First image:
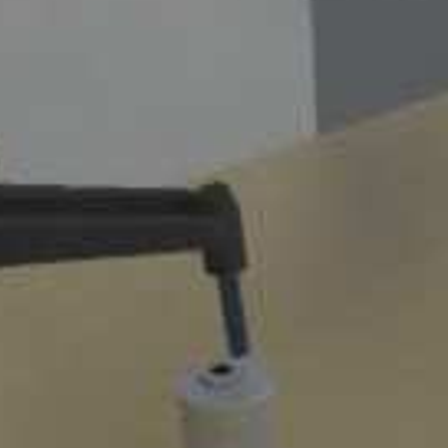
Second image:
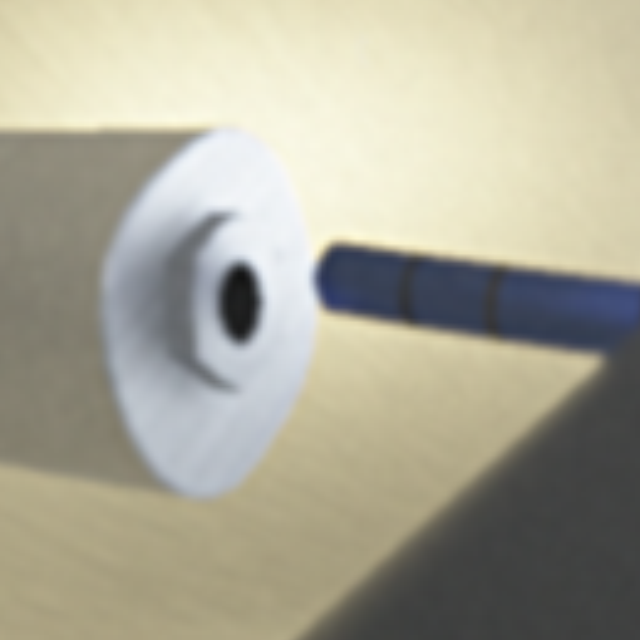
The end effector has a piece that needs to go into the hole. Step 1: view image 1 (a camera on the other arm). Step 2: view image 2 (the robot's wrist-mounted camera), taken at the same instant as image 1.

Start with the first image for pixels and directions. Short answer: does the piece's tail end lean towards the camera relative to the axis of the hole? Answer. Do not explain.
yes

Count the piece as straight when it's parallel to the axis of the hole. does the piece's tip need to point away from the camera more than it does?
no

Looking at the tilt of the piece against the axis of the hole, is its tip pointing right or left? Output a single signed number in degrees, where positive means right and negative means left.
3

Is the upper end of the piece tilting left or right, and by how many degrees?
Left, 3 degrees

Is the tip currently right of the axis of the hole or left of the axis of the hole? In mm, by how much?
right, 6 mm

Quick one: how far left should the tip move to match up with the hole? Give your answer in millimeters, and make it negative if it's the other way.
6

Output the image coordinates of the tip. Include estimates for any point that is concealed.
[239, 354]

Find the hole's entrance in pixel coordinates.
[221, 370]

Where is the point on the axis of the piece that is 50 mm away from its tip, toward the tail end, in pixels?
[216, 202]

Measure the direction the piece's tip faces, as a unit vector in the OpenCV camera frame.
[0.10, 0.84, 0.54]

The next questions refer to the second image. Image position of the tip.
[324, 275]

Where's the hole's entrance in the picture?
[240, 302]

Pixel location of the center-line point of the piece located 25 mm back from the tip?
[601, 316]

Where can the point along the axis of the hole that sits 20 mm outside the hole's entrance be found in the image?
[457, 314]

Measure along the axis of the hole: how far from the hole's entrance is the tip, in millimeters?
5 mm

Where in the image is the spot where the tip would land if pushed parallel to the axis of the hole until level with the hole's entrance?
[277, 272]

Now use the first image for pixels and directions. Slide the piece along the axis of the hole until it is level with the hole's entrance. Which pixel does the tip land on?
[241, 369]

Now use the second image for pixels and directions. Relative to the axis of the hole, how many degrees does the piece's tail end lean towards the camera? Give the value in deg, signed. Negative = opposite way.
0
